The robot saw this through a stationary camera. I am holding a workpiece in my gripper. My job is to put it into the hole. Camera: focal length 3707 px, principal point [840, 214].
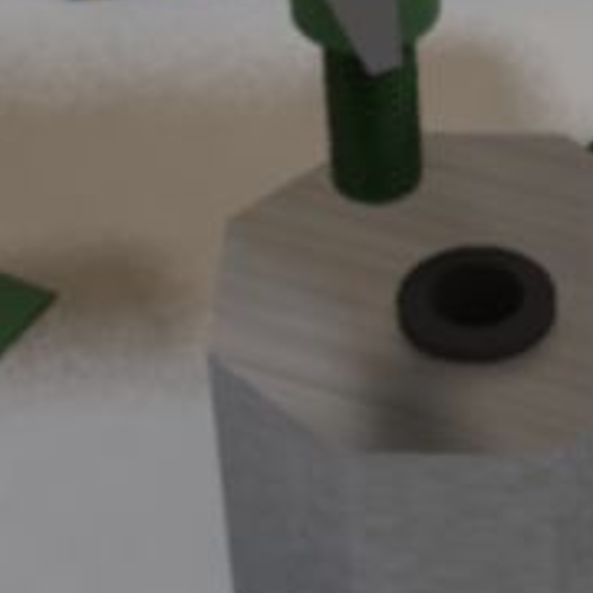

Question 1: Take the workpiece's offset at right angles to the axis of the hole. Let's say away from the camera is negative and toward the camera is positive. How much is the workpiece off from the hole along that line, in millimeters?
-6 mm

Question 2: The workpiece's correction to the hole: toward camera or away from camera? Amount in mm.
Toward camera, 6 mm.

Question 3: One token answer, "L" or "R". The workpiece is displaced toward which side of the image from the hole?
L

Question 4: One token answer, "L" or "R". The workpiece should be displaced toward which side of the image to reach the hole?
R

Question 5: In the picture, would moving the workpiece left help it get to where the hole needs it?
No
